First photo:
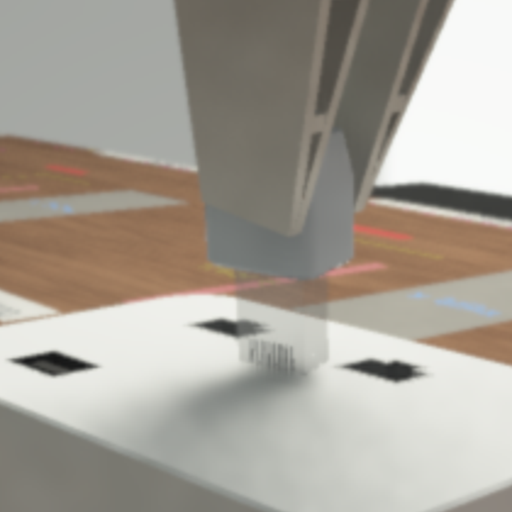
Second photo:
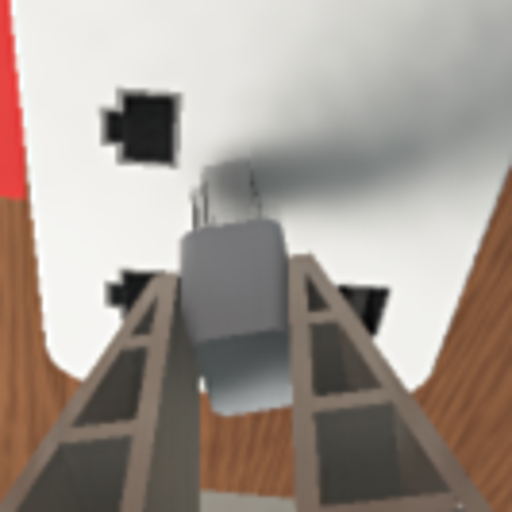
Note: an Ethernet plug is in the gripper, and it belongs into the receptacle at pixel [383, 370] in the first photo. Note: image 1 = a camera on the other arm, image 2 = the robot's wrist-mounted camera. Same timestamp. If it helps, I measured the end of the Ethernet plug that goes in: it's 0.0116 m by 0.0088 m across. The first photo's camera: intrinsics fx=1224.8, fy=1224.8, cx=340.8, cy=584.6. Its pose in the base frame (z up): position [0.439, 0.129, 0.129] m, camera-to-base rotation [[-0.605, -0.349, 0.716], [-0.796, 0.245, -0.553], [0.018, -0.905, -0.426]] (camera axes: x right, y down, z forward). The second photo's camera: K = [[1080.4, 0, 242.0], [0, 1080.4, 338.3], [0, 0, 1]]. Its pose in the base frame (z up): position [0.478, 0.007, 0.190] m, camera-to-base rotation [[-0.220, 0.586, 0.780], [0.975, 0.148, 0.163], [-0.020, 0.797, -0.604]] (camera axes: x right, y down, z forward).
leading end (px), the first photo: x=283, y=361
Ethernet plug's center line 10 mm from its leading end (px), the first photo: x=281, y=295
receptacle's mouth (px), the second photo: x=148, y=129
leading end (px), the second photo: x=232, y=192
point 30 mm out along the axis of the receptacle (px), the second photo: x=129, y=301
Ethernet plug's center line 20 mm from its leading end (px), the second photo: x=241, y=296
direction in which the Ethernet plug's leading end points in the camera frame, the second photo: [-0.07, -0.77, 0.64]
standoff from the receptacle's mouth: 1.7 mm
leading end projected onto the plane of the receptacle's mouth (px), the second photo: x=232, y=183
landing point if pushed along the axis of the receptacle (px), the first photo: x=283, y=372
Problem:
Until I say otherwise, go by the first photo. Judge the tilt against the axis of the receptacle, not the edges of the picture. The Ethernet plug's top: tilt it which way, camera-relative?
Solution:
Away from the camera.
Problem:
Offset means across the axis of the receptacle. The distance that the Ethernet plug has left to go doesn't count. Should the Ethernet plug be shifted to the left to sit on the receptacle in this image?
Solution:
No
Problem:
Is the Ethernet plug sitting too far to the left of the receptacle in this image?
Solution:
Yes
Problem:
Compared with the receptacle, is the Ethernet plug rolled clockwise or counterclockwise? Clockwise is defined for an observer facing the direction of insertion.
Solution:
counterclockwise
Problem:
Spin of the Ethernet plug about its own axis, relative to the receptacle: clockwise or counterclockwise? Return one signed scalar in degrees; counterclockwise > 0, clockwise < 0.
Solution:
15
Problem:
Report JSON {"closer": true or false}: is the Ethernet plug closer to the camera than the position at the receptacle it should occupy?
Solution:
{"closer": true}
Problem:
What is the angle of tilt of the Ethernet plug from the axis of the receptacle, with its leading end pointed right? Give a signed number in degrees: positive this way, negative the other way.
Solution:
1
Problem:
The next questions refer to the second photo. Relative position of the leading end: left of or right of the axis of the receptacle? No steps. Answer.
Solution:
right
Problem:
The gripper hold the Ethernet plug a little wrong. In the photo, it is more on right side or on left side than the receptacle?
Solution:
Right side
